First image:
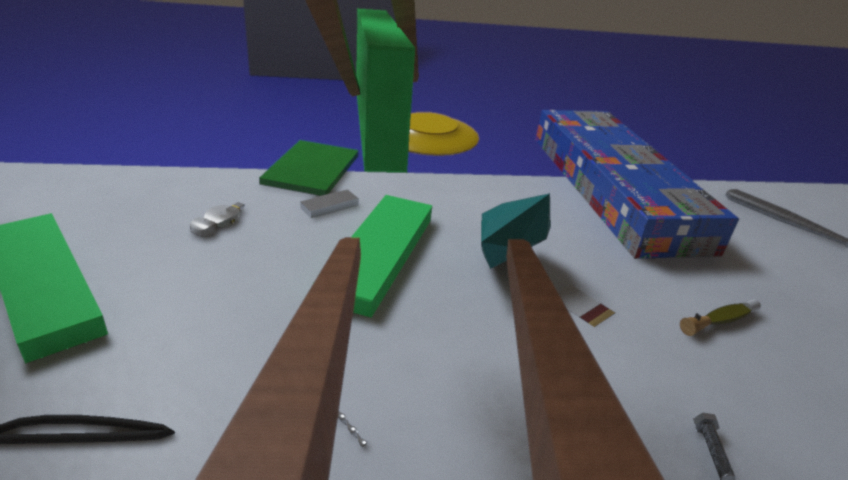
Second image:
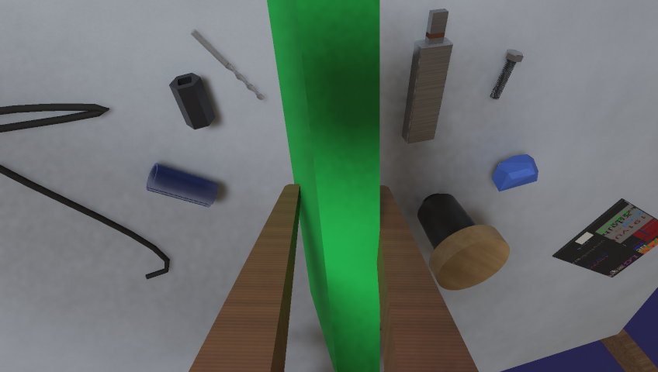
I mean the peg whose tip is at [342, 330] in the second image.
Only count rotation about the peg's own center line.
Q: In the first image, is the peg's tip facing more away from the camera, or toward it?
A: Toward
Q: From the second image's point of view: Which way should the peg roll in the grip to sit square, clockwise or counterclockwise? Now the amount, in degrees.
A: Clockwise, 16.5 degrees
